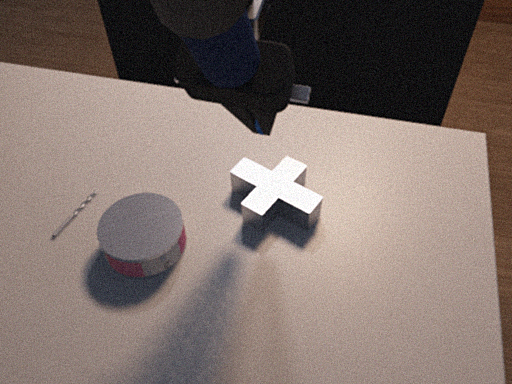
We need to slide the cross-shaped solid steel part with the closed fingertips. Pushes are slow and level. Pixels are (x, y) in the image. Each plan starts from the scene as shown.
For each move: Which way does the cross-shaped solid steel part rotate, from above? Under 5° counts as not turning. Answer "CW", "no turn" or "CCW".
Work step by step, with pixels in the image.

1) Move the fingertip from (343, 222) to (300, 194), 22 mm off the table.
Center of mass: (274, 193)
Looking along the push, its line passes 14 mm right of the center of mass.
Pushing on the right turns it counterclockwise.
Answer: CCW

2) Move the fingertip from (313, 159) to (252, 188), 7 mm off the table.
Center of mass: (274, 193)
Looking along the push, its line passes 26 mm right of the center of mass.
Pushing on the right turns it counterclockwise.
Answer: CCW

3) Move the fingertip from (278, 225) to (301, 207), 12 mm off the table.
Center of mass: (274, 193)
Looking along the push, its line passes 32 mm right of the center of mass.
Pushing on the right turns it counterclockwise.
Answer: CCW

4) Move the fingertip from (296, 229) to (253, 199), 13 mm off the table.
Center of mass: (274, 193)
Looking along the push, its line passes 21 mm left of the center of mass.
Pushing on the left turns it clockwise.
Answer: CW

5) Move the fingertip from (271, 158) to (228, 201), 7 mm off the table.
Center of mass: (274, 193)
Looking along the push, its line passes 40 mm right of the center of mass.
Pushing on the right turns it counterclockwise.
Answer: CCW

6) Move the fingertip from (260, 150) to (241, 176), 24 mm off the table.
Center of mass: (274, 193)
Looking along the push, its line passes 41 mm right of the center of mass.
Pushing on the right turns it counterclockwise.
Answer: CCW
